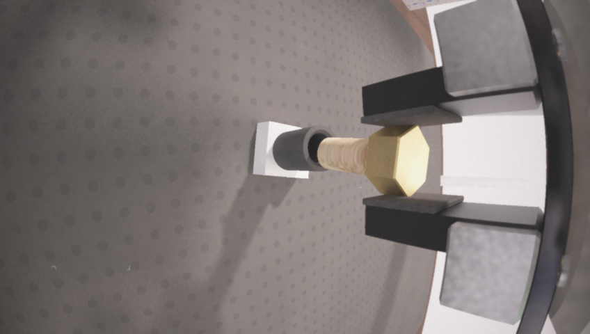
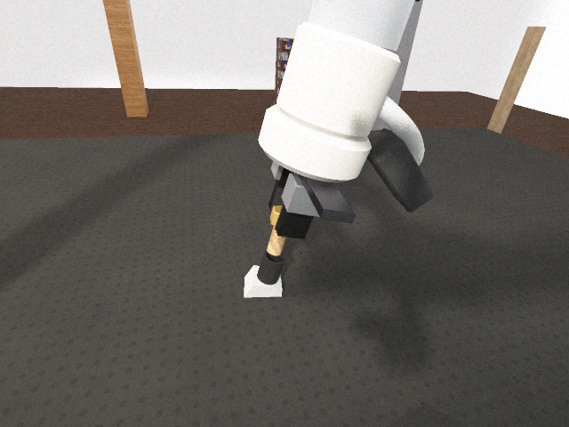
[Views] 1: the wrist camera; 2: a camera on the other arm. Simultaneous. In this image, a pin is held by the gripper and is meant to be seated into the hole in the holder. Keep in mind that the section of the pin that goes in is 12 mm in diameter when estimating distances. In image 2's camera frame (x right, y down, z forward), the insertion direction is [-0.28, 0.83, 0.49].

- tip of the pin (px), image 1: [329, 153]
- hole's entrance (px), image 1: [321, 148]
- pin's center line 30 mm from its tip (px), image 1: [394, 159]
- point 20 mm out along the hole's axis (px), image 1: [360, 144]
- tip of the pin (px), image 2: [274, 251]
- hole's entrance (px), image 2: [274, 256]
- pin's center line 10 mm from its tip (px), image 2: [277, 240]
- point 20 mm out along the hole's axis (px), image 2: [281, 236]
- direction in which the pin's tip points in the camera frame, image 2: [-0.26, 0.88, 0.40]
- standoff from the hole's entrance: 3 mm
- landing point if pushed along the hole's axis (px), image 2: [273, 254]
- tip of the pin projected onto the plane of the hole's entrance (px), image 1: [324, 153]
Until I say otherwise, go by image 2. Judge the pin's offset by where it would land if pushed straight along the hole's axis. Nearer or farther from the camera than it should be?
farther
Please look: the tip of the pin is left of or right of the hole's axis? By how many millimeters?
left, 2 mm
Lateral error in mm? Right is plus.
-2 mm
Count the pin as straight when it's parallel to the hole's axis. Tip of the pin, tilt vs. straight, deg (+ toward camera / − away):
5°
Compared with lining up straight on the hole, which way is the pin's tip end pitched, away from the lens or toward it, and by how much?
Toward the lens, 5°
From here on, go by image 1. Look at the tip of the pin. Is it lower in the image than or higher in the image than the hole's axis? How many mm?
lower, 2 mm
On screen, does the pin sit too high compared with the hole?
No
